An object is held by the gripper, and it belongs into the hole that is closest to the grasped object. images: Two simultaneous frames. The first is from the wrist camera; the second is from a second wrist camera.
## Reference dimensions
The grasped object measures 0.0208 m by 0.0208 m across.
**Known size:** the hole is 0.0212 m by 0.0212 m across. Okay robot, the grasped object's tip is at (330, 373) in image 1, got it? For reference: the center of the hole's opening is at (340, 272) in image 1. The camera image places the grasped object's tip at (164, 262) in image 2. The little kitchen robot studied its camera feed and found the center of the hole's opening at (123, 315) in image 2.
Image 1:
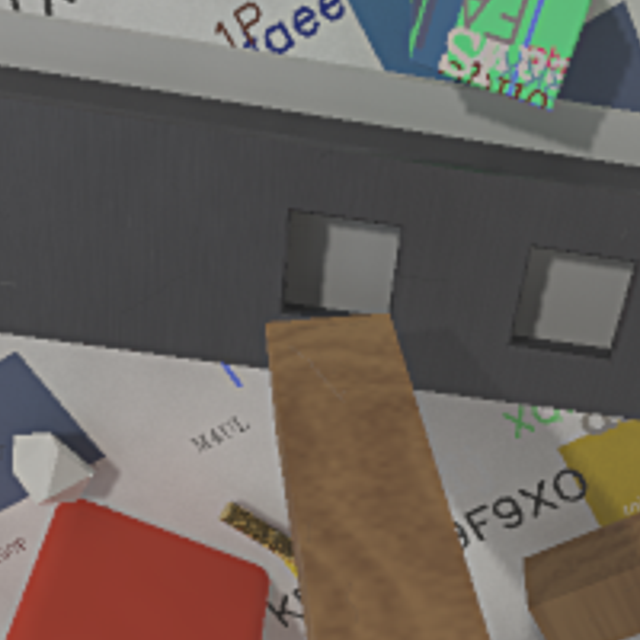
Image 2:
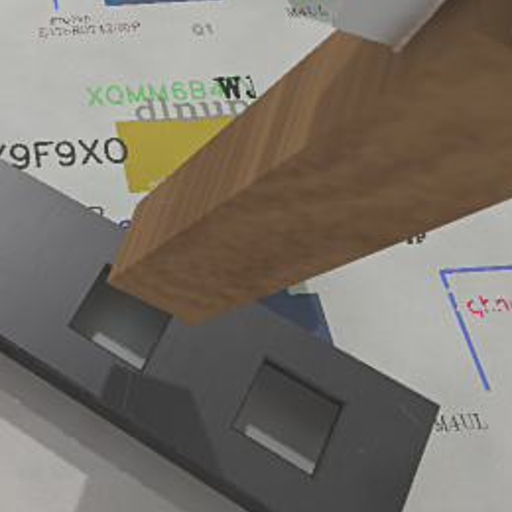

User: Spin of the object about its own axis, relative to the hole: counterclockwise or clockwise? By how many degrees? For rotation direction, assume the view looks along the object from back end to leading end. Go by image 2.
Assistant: 8.7 deg counterclockwise
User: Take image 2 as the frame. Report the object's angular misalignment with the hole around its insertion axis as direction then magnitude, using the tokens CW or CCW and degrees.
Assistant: CCW 8.7
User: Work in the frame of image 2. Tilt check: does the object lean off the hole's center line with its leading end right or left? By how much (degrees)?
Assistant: 7.8 deg left
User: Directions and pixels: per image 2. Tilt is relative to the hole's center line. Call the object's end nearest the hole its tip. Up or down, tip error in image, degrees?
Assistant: Up 5.9°
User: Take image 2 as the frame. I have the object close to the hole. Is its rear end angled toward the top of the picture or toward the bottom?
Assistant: Bottom
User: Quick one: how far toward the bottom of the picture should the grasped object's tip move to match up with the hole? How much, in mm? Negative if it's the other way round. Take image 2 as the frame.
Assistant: 0
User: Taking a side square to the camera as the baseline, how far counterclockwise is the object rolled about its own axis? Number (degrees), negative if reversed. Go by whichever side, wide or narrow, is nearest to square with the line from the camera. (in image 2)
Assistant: 33.2
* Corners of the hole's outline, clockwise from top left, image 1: (291, 212), (401, 228), (386, 329), (282, 315)
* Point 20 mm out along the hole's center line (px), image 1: (335, 319)
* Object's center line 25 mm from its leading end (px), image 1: (348, 455)
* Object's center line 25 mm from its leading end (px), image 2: (219, 228)
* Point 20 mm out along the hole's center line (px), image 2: (142, 291)
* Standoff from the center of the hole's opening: 40 mm
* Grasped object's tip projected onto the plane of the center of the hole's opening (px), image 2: (124, 315)
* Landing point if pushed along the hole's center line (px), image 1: (341, 273)
